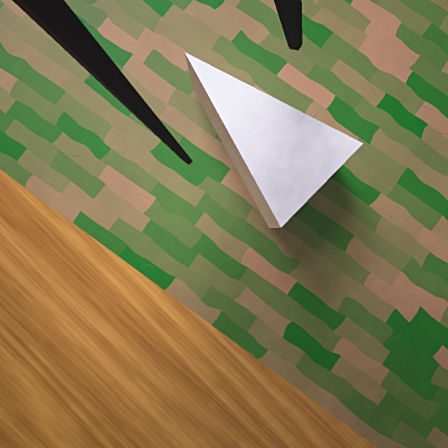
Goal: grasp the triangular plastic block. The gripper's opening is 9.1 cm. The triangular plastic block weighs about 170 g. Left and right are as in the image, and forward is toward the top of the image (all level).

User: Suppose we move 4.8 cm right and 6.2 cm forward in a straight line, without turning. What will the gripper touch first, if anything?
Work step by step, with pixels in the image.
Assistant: Path of the gripper's tip: [242, 104] to [320, 3]
Height above the table: 5.2 cm to 5.2 cm
Nothing is in the way.
Answer: Nothing
